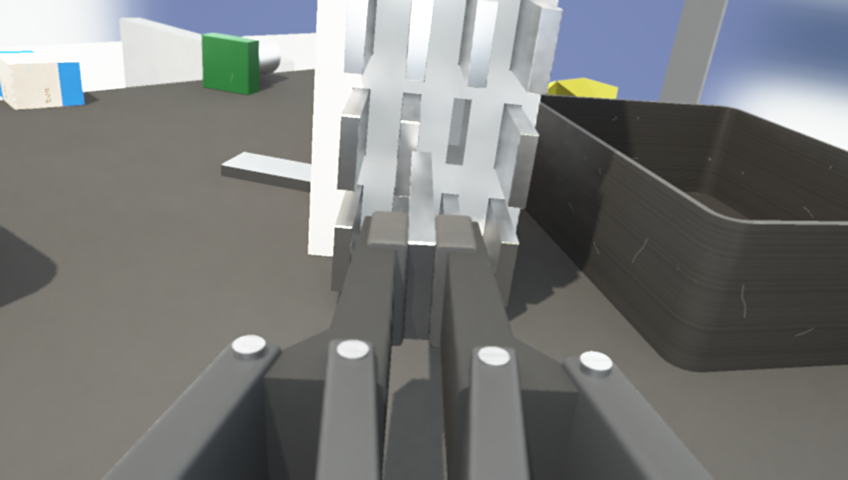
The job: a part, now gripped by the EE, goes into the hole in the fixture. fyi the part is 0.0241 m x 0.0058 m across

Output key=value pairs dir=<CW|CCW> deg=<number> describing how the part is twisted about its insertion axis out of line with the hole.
dir=CCW deg=2.8
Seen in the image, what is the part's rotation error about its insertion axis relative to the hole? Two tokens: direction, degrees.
anticlockwise 2.8
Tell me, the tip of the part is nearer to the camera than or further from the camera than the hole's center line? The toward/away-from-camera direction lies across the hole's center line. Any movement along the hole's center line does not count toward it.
Further
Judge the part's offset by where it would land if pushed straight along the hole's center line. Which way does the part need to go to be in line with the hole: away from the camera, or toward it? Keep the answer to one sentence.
It needs to go toward the camera.
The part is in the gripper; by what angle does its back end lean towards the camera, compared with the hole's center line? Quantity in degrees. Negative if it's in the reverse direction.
0.0
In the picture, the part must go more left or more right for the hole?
More right
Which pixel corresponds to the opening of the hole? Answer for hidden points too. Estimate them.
(458, 132)
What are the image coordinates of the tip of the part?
(419, 188)
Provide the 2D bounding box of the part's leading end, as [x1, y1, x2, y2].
[408, 150, 431, 225]
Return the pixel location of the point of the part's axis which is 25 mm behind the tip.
(419, 220)
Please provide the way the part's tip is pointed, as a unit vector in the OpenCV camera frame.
[0.00, -0.41, 0.91]
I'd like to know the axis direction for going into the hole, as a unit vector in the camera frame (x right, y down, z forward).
[0.00, -0.41, 0.91]
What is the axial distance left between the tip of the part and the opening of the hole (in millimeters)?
41.7
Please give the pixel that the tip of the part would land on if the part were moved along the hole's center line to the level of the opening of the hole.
(419, 149)
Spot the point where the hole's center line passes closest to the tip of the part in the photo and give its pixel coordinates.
(465, 168)
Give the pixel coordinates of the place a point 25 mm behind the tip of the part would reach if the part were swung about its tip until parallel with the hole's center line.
(419, 220)
